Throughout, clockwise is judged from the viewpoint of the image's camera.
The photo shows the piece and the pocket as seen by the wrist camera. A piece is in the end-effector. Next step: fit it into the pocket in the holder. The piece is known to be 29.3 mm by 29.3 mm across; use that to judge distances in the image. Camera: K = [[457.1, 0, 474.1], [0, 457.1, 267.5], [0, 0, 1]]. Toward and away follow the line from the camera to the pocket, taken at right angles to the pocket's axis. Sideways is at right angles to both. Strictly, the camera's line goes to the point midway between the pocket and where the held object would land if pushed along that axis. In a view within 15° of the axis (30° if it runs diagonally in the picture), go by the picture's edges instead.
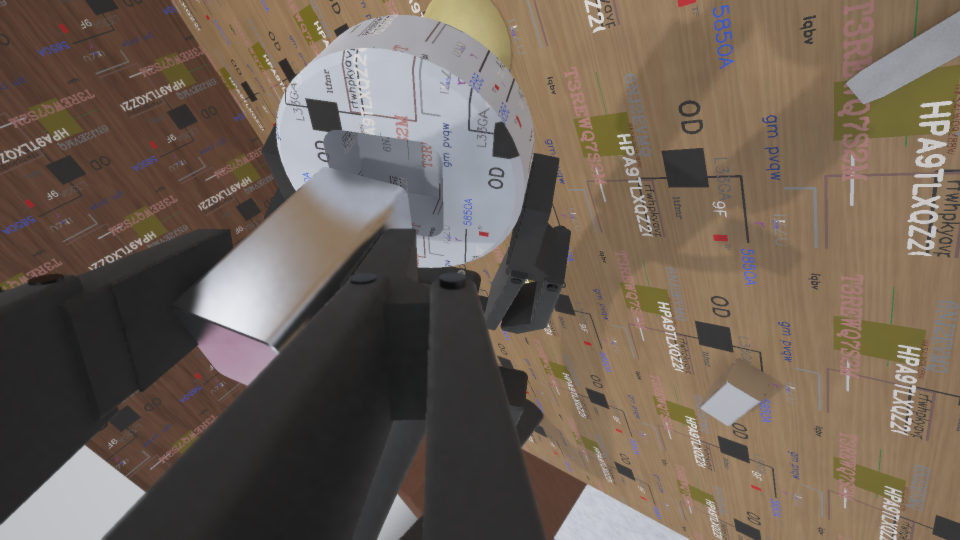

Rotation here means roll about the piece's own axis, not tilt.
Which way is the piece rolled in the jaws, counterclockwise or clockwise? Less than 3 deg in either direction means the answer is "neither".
neither
